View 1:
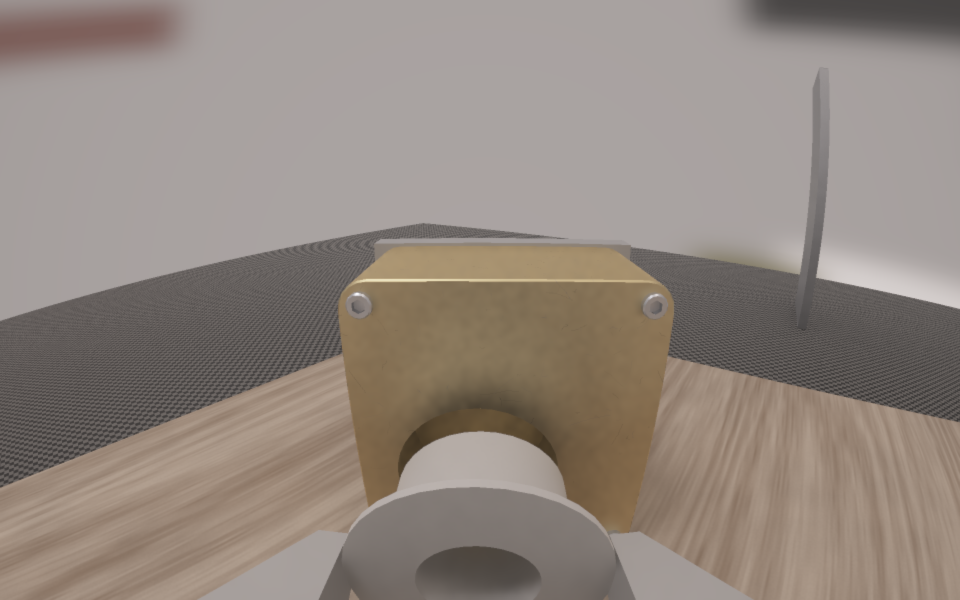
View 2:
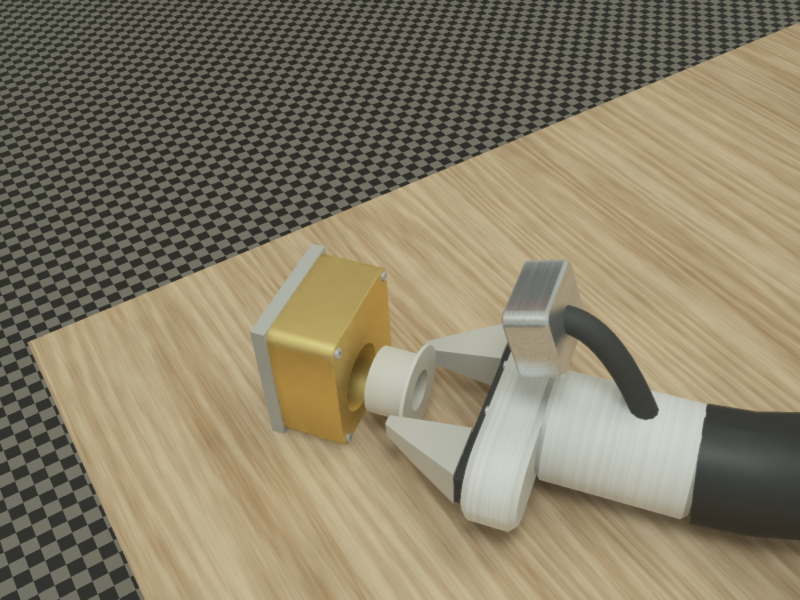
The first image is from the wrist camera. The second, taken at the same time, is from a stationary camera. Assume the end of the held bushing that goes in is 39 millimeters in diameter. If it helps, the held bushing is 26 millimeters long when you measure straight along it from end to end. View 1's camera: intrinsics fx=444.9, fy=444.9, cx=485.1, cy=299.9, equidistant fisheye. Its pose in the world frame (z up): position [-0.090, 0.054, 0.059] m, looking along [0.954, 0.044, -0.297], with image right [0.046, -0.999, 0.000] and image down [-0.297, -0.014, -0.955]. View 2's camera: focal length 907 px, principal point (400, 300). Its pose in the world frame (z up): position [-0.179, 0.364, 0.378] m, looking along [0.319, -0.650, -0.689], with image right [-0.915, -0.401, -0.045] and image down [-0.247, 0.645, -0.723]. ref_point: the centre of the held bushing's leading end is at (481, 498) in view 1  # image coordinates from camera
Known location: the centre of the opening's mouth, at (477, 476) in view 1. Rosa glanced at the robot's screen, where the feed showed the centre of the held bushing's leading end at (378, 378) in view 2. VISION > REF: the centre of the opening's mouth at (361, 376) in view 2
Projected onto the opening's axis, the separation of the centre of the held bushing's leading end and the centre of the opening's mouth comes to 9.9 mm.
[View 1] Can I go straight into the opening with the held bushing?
Not yet. Move the held bushing 1.1 mm to the left and 1.2 mm away from the viewer. Then guide it straight in.
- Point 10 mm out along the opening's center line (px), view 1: (476, 502)
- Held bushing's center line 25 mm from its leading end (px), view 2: (418, 389)
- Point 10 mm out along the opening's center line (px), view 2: (377, 381)
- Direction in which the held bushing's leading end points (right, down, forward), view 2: [-0.93, -0.23, 0.30]
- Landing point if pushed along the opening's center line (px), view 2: (362, 374)
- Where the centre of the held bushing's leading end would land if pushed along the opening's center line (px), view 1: (482, 472)
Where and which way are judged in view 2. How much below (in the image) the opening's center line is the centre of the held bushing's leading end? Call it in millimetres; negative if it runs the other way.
-1.6
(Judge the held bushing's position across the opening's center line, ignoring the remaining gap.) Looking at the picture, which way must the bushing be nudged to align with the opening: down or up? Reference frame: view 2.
Down
